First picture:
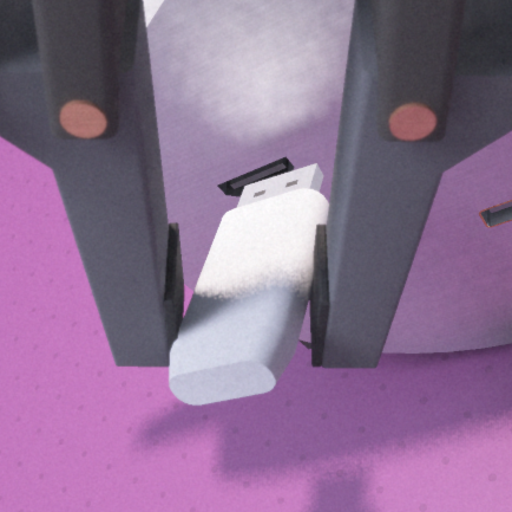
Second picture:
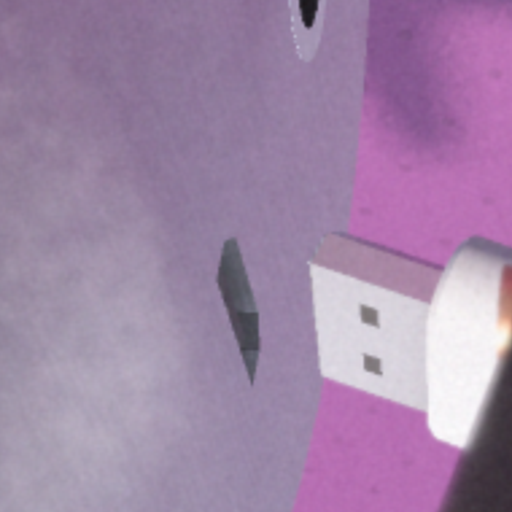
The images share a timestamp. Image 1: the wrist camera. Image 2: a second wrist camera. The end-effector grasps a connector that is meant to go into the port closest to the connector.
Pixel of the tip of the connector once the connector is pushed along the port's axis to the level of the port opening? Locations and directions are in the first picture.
[285, 150]
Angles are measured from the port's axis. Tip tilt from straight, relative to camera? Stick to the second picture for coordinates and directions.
5° away from the camera.
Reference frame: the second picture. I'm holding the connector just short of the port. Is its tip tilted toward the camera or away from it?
Away from the camera.
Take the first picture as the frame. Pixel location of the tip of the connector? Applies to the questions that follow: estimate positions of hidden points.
[286, 184]
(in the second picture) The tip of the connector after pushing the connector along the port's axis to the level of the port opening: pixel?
[210, 290]
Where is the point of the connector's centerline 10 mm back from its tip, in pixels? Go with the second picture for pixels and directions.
[462, 342]
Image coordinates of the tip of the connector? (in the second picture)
[327, 295]
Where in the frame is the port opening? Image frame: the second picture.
[241, 305]
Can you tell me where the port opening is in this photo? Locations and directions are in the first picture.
[258, 179]
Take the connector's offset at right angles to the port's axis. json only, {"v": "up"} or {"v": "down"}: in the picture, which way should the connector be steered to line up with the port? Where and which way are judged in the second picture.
{"v": "down"}
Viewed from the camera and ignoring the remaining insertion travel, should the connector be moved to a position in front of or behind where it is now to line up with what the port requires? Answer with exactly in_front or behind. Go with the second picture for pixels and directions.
behind
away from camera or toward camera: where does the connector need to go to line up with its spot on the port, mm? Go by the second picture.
away from camera, 9.0 mm
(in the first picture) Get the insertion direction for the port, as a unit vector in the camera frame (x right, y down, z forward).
[0.00, -0.85, 0.52]
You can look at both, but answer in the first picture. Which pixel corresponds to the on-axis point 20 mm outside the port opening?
[258, 267]
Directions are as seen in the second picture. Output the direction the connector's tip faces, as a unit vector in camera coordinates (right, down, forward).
[-0.95, -0.32, 0.07]
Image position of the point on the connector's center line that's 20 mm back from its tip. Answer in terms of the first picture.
[262, 258]
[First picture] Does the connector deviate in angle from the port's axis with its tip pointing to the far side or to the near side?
far side
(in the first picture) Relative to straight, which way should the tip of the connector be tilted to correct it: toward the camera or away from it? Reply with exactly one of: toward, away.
toward
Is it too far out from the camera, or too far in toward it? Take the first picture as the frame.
Too far in toward the camera, 7.5 mm.
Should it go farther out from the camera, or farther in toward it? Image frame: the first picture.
Farther out from the camera, 7.5 mm.
